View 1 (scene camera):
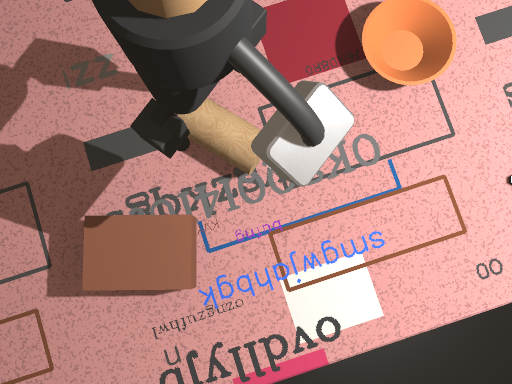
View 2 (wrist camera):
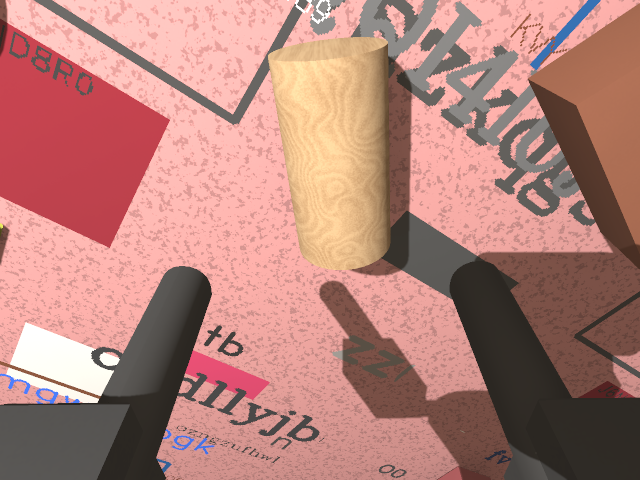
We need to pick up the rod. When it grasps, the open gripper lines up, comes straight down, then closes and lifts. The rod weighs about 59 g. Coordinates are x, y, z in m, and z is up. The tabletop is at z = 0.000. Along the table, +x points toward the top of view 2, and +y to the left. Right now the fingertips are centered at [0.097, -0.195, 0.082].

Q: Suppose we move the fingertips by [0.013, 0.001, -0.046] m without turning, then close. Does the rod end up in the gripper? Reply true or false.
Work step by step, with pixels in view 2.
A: Open fingertips: [234, 170] and [420, 165]
Their height above the table: 0.036 m
Way in: clear.
The fingers overlap it by 0.004 m from their tips.
They meet a corner or a slope.
That's too steep for friction to hold.
Answer: false

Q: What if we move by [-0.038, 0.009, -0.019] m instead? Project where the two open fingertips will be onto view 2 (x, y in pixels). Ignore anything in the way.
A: [216, 330] and [393, 328]

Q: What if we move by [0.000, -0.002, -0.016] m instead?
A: [230, 249] and [441, 245]

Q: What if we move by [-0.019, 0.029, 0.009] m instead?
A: [111, 353] and [339, 350]

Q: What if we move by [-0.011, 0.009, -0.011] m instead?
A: [197, 287] and [405, 284]

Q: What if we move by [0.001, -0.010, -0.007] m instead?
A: [252, 265] and [479, 261]

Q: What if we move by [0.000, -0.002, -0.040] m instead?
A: [242, 210] and [424, 207]

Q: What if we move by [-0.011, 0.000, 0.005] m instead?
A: [213, 326] and [446, 323]
